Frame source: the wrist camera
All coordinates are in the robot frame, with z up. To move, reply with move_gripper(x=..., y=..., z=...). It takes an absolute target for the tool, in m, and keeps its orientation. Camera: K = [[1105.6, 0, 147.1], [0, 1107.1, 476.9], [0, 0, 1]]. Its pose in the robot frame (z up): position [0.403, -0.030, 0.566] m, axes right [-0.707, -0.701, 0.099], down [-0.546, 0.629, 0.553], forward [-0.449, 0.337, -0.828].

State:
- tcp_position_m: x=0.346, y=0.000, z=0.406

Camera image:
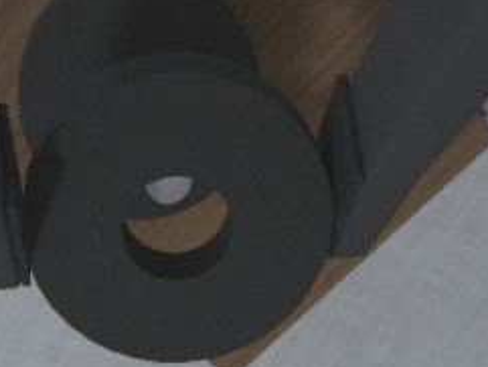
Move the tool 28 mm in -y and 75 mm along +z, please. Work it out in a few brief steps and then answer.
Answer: Now at x=0.346, y=0.000, z=0.406
Move by x=0.000, y=-0.028, z=0.075
x: 0.346 + 0.000 = 0.346
y: 0.000 - 0.028 = -0.028
z: 0.406 + 0.075 = 0.481
Answer: move_gripper(x=0.346, y=-0.028, z=0.481)
